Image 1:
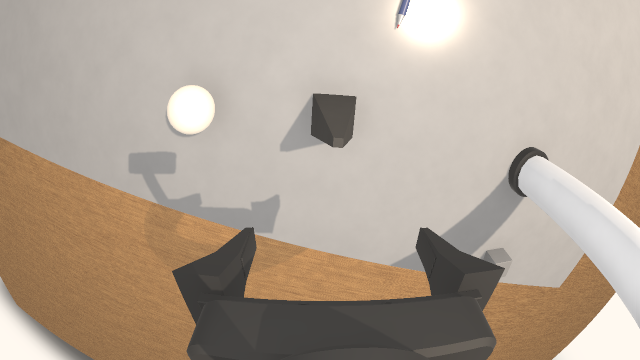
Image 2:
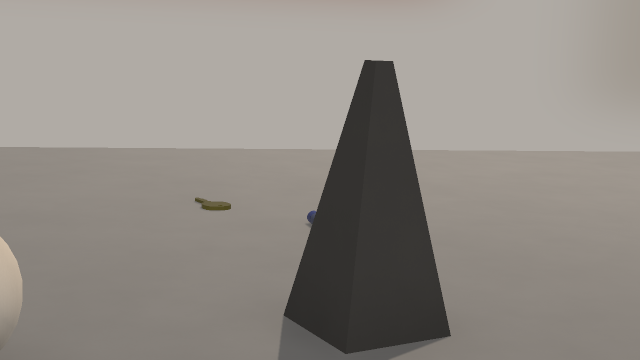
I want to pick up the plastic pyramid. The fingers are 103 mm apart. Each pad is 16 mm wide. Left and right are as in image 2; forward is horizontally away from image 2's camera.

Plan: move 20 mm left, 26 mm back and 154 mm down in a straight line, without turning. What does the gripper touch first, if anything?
Nothing
